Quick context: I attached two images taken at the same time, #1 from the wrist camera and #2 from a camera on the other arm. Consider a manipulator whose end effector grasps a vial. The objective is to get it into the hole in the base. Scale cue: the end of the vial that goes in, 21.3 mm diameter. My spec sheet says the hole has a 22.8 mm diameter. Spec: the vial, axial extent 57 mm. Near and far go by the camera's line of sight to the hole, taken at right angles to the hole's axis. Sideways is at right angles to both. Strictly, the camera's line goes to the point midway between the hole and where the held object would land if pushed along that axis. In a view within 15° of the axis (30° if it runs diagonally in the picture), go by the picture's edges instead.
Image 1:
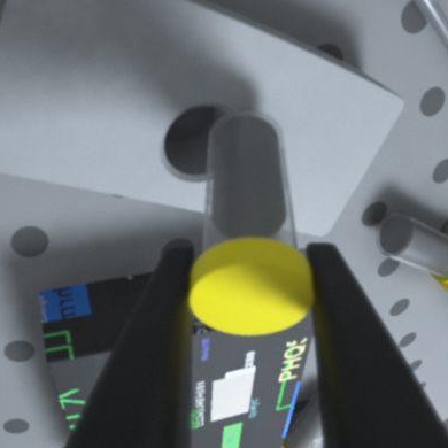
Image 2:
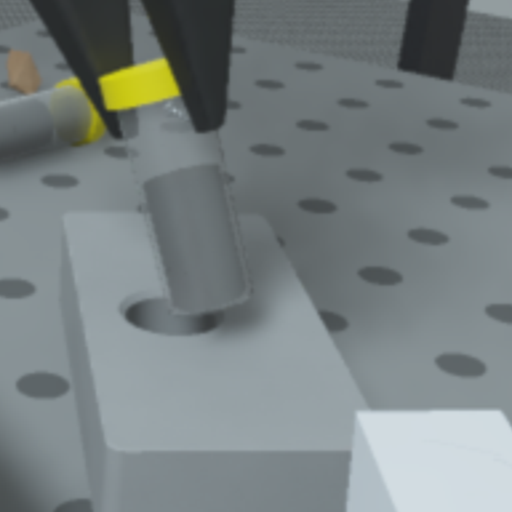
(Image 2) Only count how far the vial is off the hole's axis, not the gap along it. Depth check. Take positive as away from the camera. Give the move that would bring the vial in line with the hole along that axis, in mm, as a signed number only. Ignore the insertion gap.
+6.7
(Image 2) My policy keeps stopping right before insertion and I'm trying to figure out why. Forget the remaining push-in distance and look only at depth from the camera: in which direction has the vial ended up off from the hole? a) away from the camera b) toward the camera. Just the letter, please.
b
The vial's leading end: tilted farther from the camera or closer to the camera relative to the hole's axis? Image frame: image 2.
Closer
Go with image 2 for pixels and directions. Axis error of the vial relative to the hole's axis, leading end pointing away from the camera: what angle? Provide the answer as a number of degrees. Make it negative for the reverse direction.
-10
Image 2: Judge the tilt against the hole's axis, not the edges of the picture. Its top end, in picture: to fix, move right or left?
right
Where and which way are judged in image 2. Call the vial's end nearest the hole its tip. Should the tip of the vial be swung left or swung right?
It should be swung left.
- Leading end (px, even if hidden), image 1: [246, 138]
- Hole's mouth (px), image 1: [203, 144]
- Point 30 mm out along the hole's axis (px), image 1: [238, 197]
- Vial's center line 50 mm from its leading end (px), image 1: [251, 277]
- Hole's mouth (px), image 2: [171, 311]
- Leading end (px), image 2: [210, 302]
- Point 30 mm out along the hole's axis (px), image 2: [182, 196]
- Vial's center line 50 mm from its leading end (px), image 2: [161, 94]
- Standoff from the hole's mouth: 6.6 mm
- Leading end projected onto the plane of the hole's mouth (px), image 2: [208, 327]
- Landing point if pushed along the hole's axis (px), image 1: [238, 128]
